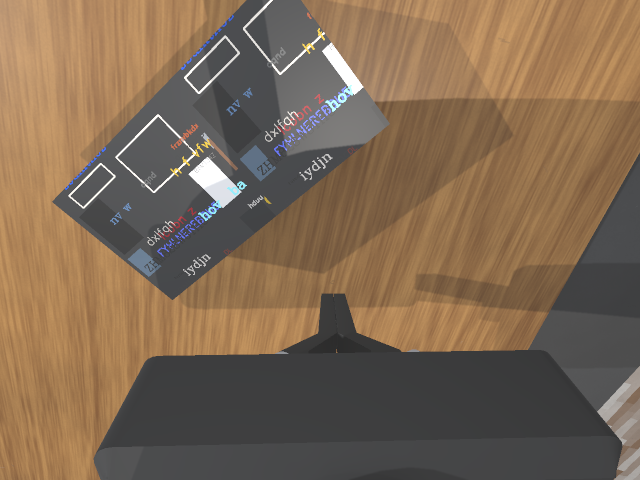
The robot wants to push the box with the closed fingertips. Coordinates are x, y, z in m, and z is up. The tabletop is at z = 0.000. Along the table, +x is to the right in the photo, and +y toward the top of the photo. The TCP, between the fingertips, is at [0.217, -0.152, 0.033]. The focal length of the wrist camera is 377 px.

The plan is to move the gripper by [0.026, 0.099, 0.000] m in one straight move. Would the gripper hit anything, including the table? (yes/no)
yes

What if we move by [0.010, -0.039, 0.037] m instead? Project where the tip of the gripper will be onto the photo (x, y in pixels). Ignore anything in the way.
[364, 446]
